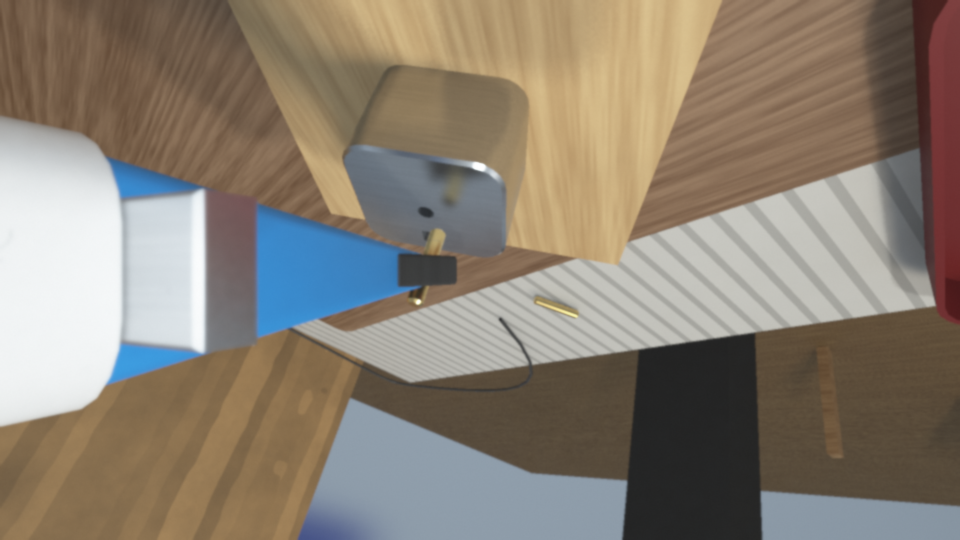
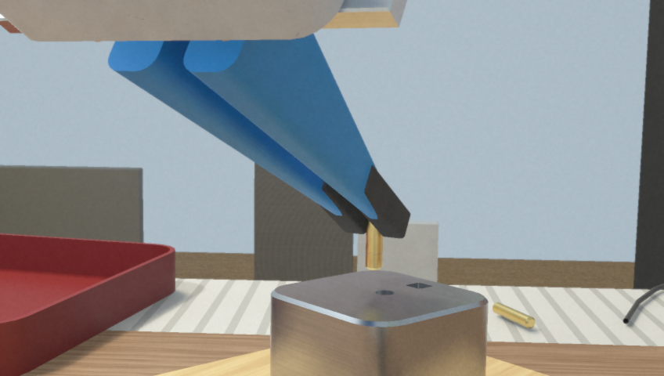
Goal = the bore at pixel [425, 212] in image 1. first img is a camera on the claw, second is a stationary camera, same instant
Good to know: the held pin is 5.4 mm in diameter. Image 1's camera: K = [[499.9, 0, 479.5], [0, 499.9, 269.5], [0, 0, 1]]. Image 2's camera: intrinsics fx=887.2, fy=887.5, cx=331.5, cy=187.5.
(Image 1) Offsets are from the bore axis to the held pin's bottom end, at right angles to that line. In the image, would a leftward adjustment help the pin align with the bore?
Yes
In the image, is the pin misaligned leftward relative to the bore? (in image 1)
No
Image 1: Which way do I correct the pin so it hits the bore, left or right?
left
